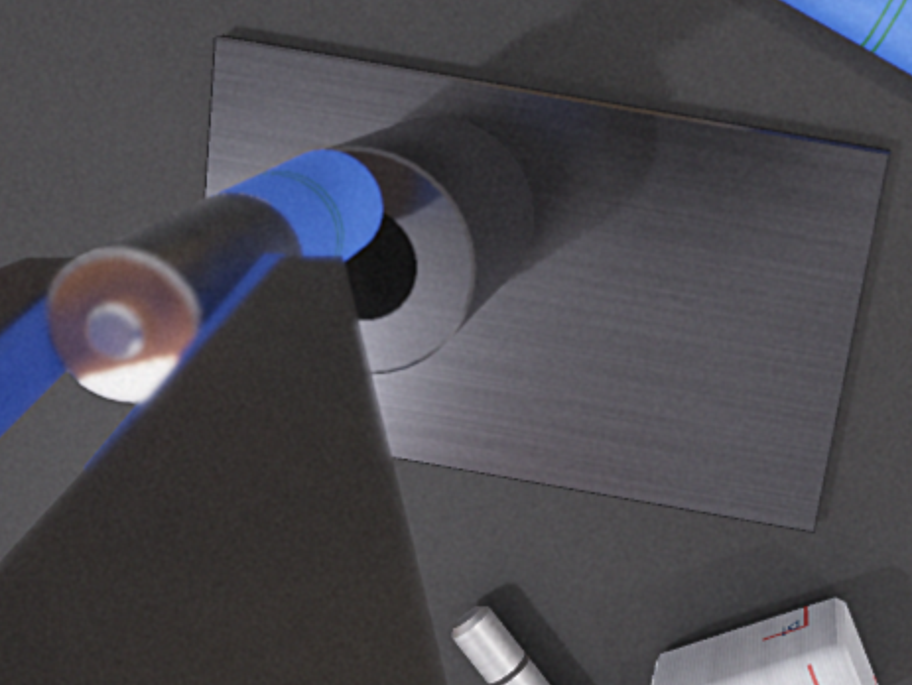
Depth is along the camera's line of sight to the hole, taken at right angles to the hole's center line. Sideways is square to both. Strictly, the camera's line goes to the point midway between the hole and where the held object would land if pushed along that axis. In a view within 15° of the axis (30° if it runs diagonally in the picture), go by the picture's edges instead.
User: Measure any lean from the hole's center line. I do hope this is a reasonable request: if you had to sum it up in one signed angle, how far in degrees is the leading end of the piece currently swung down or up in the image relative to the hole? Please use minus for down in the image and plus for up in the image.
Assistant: +2°

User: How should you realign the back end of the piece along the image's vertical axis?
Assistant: Tilt it up

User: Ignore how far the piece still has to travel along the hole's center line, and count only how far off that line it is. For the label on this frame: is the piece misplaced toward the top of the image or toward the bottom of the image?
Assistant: Top

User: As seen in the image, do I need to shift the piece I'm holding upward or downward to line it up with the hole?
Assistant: downward

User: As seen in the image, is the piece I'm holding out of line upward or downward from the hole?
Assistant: upward
